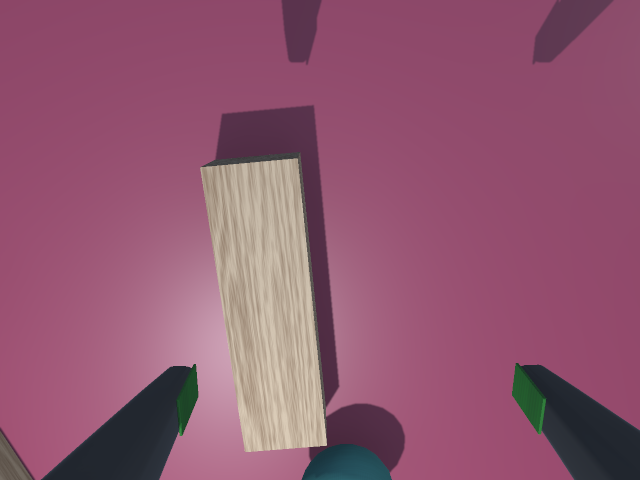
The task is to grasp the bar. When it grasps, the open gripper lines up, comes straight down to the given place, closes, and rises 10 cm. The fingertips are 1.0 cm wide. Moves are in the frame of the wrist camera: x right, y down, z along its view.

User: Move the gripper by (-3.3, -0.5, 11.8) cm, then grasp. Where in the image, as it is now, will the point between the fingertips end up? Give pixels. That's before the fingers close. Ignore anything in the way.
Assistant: (273, 301)

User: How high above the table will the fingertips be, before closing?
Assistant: 1.2 cm

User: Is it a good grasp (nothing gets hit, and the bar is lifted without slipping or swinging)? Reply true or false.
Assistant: true

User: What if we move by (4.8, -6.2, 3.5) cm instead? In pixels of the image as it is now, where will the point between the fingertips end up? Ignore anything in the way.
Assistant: (490, 166)

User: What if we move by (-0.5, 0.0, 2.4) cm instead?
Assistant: (335, 357)

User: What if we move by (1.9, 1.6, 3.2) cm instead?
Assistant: (406, 398)
